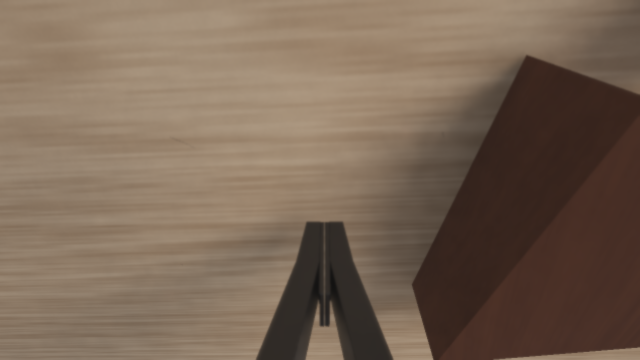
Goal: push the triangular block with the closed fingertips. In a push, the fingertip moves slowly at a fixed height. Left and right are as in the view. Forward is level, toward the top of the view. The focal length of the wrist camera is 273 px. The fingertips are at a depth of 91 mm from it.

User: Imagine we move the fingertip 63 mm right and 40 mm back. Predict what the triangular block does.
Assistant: It slides, and turns counterclockwise by about 35° (seen from above).

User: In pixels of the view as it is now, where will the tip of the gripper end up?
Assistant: (475, 306)

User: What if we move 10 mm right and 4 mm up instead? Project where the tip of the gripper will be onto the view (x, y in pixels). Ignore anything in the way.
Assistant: (357, 248)

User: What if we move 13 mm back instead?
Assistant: (324, 264)

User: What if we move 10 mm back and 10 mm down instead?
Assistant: (323, 236)

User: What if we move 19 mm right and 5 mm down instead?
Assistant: (377, 227)
